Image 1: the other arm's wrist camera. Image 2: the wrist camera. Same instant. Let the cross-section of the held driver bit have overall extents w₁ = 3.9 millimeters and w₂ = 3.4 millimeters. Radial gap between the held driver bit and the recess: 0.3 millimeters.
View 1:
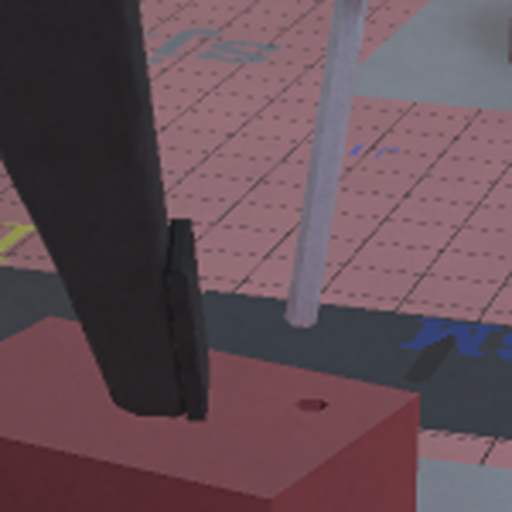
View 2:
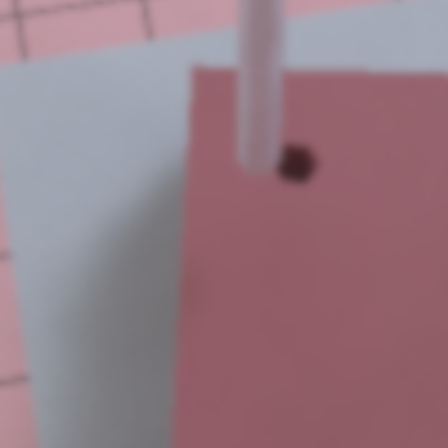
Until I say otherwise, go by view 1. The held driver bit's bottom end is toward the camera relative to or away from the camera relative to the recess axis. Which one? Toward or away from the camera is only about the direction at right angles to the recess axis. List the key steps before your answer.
View 1: bottom at [300, 322], recess at [311, 404]
View 2: bottom at [258, 159], recess at [296, 163]
Let g be the gap along the axis, d the offset away from view 1's camera, and s the offset to the right in view 1
s ≈ -1.6 mm
In view 1 it looks 10.1 mm out along the axis: 0.93 g + 0.37 d = 10.1
In view 2 it looks -3.4 mm across the axis (right is positive): -0.89 d - 0.45 s = -3.4
Solving: g = 9.0 mm, d = 4.6 mm
=> Away

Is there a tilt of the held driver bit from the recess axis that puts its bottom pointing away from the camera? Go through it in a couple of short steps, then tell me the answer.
If it were straight, the held driver bit would be seen about 70° from end-on
It's seen about 65° from end-on
Its rear end leans 70 - 65 = 5° toward the camera, so its bottom points away from the camera
=> Yes

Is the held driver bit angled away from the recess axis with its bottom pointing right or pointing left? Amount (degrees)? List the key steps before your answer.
Bottom at [300, 322]
30 mm back along its center line: [336, 93]
If it were straight, that would be at [303, 83]
The difference has a component of 33.1 px right
At about 8.44 px/mm, that's 33.1 / 8.44 = 3.9 mm
Its rear end leans asin(3.9 / 30) = 7° that way, so its bottom points left
=> Left, 7 deg
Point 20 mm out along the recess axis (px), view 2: [296, 74]
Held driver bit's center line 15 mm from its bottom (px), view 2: [260, 67]
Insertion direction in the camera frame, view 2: [-0.02, 0.43, 0.90]
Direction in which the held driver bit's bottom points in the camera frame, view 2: [-0.03, 0.56, 0.82]
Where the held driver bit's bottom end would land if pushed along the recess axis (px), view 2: [259, 197]
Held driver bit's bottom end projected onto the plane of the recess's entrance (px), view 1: [299, 391]

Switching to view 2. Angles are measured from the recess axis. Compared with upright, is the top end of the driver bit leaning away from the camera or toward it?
away

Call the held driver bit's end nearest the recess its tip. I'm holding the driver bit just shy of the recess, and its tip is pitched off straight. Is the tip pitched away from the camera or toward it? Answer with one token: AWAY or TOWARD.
TOWARD
